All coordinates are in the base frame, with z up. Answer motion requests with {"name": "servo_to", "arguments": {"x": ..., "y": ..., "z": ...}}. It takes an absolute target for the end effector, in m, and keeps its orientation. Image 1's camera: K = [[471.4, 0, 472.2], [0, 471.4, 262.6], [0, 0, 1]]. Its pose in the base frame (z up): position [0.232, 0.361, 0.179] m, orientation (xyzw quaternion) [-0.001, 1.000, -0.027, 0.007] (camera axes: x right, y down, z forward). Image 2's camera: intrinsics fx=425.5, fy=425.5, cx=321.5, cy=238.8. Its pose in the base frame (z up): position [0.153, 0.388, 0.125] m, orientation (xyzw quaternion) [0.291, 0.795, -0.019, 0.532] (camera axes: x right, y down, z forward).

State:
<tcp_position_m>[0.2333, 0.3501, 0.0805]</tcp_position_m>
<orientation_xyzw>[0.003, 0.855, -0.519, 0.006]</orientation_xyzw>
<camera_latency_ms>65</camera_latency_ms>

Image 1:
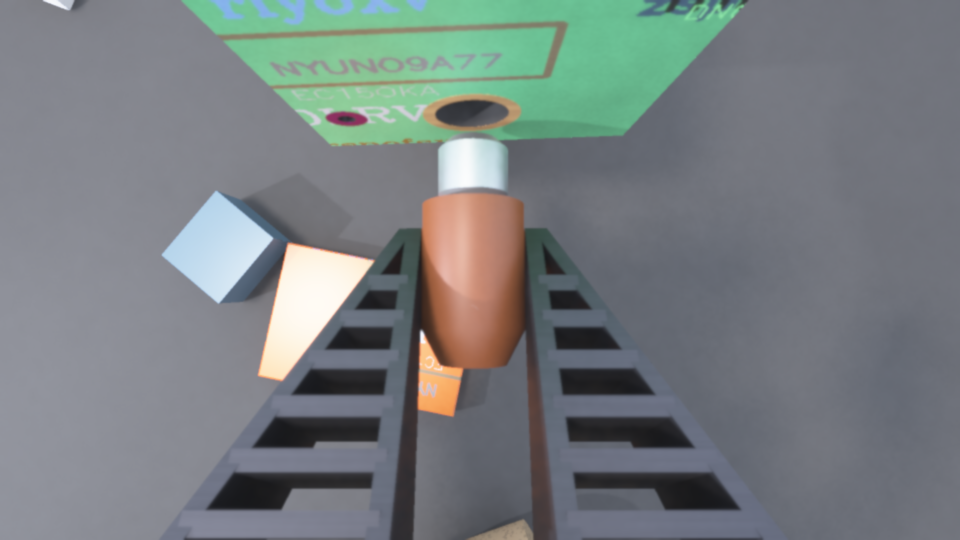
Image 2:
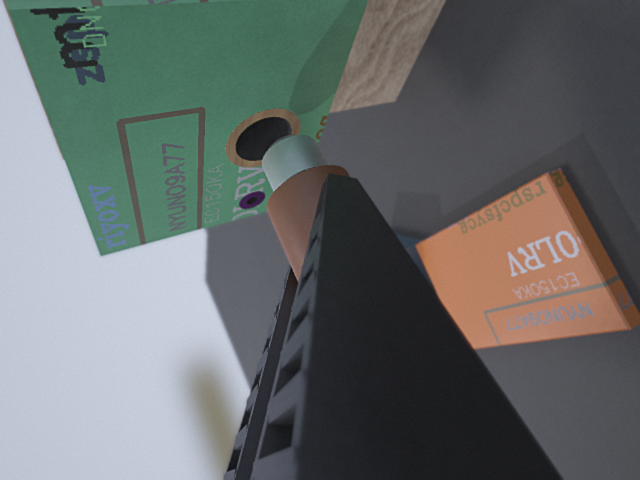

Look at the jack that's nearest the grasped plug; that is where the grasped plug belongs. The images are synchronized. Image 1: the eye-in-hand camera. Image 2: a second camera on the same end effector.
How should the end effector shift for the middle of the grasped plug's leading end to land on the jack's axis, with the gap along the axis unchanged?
{"name": "servo_to", "arguments": {"x": 0.2334, "y": 0.3501, "z": 0.0848}}
